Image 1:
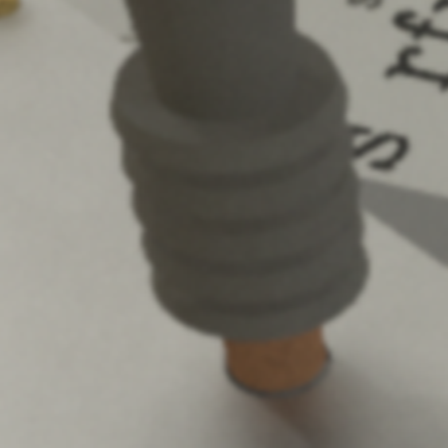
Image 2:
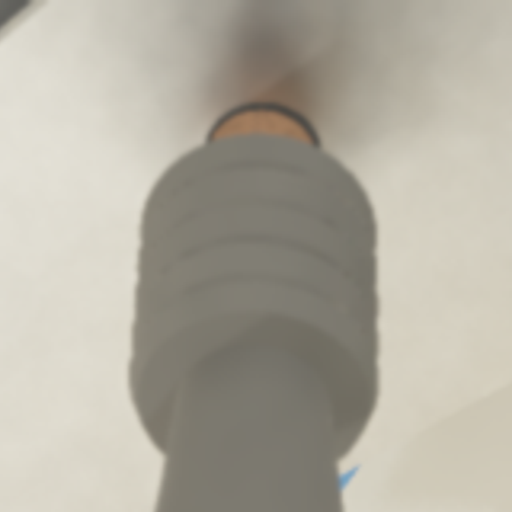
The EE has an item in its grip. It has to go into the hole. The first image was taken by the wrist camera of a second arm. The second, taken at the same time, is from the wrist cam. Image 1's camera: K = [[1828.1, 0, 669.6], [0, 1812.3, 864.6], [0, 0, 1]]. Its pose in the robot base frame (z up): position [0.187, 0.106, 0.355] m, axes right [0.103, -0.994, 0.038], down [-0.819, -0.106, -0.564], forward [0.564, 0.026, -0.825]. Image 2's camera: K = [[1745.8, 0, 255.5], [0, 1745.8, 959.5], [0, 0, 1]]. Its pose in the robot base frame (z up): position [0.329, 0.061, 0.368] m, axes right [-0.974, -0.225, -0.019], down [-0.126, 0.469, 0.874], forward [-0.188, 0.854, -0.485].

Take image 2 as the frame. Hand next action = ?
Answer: It's lined up and straight, so slide it straight in.

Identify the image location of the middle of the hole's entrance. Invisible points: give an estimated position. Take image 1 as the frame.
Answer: (278, 362)

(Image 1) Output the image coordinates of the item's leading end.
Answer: (277, 359)

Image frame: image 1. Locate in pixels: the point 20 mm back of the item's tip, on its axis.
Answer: (240, 158)

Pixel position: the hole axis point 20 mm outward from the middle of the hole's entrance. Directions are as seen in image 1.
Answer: (242, 161)

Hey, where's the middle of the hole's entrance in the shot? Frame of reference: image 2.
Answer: (262, 156)

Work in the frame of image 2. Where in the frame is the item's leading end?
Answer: (261, 158)

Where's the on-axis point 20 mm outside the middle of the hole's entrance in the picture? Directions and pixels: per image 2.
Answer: (258, 335)

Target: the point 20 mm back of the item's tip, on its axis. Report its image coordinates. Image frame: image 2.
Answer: (255, 338)

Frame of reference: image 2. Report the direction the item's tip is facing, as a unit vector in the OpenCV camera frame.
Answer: [0.02, -0.88, 0.48]

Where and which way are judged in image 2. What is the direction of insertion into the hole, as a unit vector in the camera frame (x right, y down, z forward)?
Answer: [0.02, -0.87, 0.49]

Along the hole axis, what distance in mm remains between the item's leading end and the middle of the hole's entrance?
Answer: 0.2 mm

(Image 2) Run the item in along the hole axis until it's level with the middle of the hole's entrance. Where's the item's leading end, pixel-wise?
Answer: (261, 157)

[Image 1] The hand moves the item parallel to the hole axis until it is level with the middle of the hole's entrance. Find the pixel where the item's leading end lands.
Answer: (277, 361)
